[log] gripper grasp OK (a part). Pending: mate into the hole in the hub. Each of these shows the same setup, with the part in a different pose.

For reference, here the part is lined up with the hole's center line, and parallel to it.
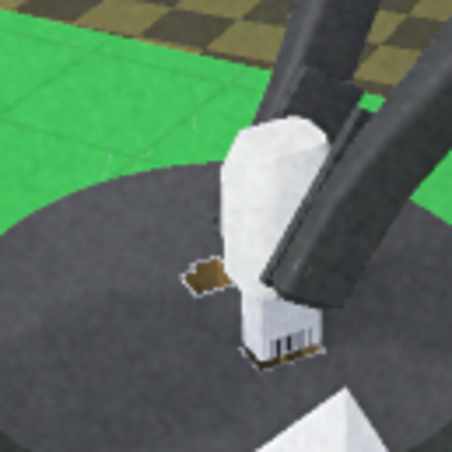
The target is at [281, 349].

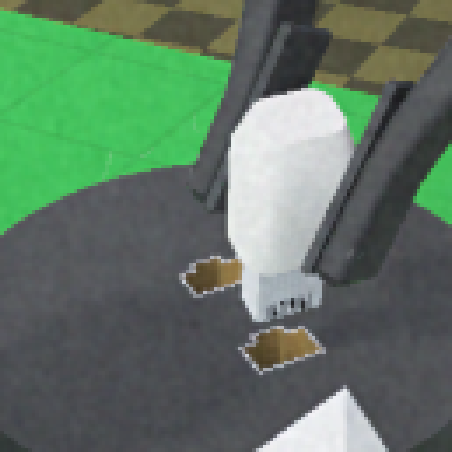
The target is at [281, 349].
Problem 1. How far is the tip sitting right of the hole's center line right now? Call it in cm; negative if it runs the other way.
-0.02

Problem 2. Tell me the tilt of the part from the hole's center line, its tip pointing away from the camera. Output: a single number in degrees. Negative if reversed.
+12

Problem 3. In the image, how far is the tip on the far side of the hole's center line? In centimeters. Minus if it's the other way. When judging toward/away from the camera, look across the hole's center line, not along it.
-0.14

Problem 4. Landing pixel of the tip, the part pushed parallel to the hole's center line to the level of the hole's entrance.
[280, 354]

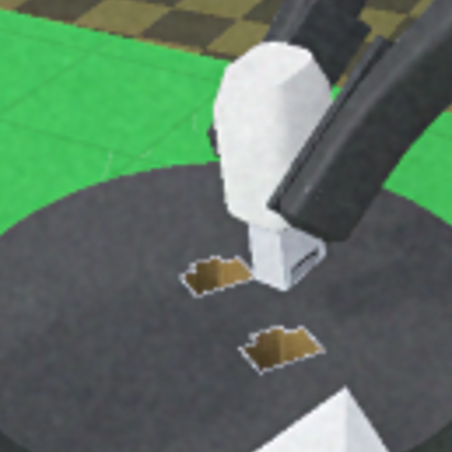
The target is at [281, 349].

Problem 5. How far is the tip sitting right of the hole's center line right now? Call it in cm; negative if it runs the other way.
+0.15

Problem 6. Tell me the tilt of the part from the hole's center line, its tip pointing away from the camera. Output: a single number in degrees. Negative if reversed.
+4

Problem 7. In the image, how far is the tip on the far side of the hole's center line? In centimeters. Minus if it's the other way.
+0.83

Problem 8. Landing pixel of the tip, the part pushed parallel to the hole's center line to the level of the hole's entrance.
[290, 320]

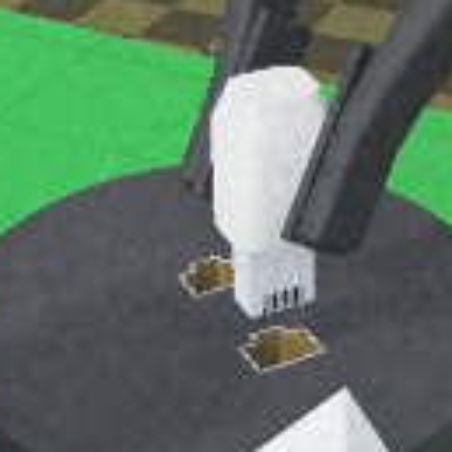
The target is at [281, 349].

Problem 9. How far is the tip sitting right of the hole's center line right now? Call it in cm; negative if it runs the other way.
-0.13

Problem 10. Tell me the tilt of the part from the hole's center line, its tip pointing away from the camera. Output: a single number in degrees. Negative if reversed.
0

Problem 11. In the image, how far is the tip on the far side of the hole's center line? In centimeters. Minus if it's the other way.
+0.07

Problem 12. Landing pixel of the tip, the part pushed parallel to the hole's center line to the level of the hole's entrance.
[274, 347]

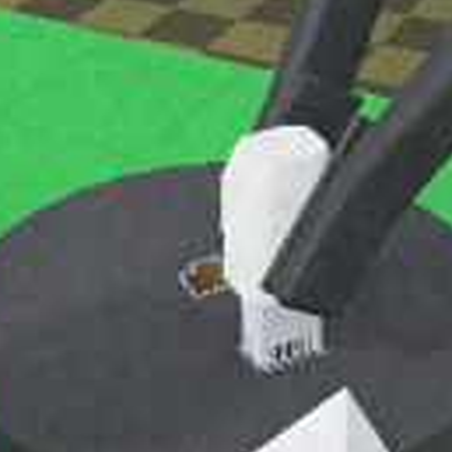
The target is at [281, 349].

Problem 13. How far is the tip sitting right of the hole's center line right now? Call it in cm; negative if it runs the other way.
0.00

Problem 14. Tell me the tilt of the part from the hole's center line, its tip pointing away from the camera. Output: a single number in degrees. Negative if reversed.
0

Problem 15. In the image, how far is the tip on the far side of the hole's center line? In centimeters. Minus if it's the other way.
+0.01

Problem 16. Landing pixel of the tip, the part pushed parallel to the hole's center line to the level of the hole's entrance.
[281, 349]

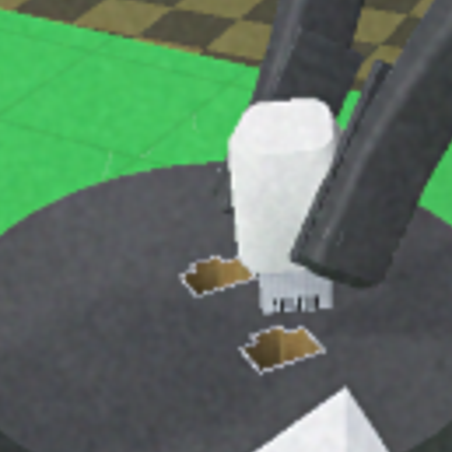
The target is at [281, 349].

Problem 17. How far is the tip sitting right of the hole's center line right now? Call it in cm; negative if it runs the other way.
+0.23

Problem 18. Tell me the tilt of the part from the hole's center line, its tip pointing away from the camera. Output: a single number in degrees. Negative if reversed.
+16

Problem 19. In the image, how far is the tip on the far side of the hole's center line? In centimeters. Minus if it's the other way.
+0.10

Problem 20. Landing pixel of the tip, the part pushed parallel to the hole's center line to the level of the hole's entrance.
[295, 346]

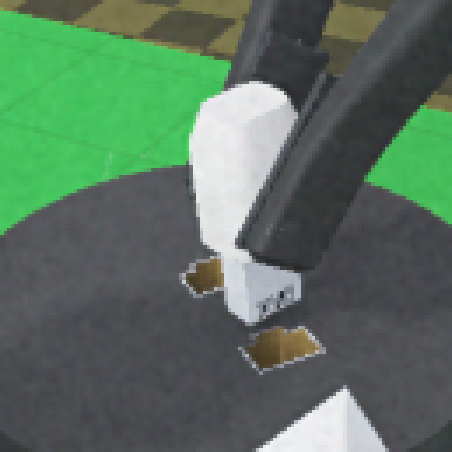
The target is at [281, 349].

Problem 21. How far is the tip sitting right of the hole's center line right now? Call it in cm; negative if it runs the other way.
-0.29

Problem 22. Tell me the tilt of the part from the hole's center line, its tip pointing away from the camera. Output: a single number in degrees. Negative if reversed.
0

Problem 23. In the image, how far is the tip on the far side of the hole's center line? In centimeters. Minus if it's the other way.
+0.87

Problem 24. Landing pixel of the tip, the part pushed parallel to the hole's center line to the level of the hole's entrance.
[265, 319]

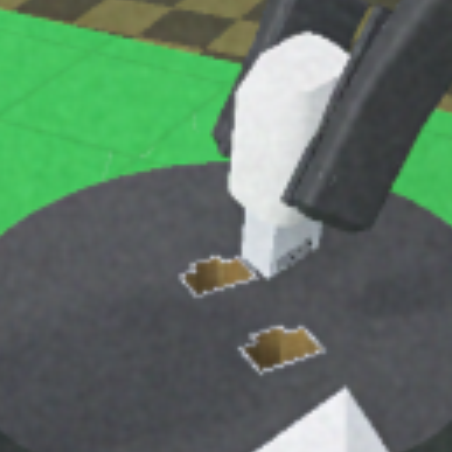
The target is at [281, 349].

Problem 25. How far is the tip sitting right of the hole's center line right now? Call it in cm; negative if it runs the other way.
-0.03

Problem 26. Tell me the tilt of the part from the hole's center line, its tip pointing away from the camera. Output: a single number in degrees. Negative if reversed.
+12

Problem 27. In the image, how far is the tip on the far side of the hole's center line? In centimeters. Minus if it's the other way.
+0.41

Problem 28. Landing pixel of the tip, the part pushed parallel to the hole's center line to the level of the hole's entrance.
[280, 335]
